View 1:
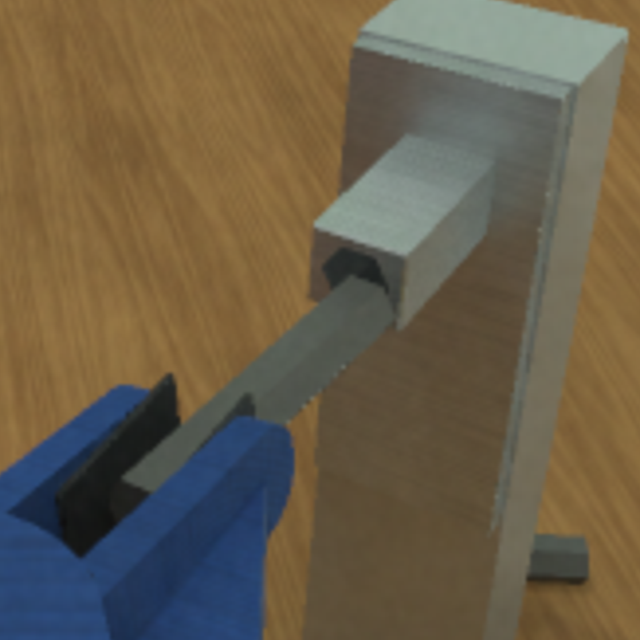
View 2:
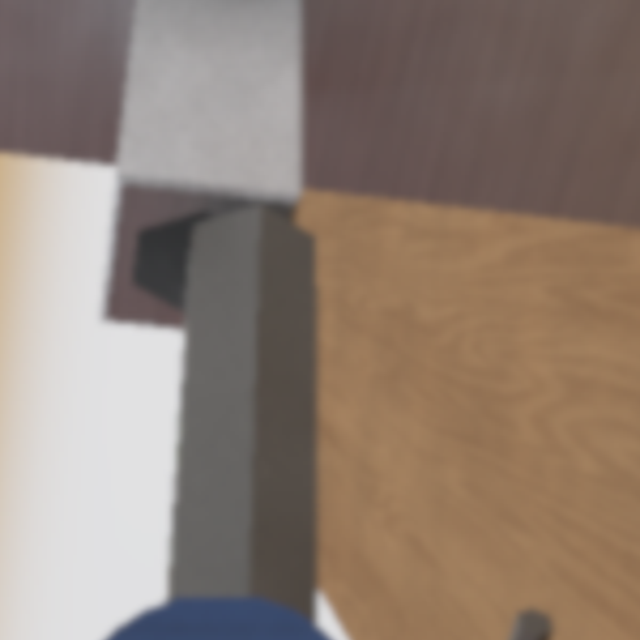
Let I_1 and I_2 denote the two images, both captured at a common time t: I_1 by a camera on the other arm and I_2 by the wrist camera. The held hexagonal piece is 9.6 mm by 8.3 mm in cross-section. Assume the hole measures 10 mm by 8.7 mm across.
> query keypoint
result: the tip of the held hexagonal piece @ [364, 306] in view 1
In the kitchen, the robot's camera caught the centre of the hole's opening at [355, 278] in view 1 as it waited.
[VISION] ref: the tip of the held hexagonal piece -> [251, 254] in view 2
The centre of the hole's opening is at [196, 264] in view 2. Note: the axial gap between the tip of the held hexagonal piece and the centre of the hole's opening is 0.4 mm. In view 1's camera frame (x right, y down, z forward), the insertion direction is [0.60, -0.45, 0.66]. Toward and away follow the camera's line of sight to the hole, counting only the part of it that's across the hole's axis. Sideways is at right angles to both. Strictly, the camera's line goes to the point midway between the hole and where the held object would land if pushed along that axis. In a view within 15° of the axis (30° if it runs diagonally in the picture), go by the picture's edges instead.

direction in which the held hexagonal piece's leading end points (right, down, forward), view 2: [0.04, -0.70, 0.71]
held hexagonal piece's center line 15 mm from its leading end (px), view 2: [245, 424]
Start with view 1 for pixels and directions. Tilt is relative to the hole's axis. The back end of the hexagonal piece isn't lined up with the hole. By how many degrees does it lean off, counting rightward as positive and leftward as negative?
-3°
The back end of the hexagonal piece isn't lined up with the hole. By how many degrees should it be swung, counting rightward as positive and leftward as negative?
+3°
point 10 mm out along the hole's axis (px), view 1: [321, 314]
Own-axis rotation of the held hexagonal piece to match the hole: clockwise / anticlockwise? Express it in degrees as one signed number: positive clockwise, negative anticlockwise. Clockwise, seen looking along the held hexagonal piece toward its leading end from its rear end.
1
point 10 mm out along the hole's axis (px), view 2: [190, 367]
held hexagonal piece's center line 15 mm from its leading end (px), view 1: [306, 359]
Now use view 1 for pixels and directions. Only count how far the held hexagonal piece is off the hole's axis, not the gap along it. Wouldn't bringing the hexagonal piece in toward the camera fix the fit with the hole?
Yes
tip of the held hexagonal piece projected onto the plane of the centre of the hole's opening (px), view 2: [251, 250]
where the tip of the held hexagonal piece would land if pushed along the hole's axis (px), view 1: [365, 304]
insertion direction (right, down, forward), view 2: [0.03, -0.66, 0.75]
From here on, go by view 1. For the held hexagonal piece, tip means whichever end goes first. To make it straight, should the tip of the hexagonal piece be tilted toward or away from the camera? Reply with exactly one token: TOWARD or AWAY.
AWAY
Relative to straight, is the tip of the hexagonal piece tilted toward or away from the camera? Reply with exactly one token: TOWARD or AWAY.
TOWARD
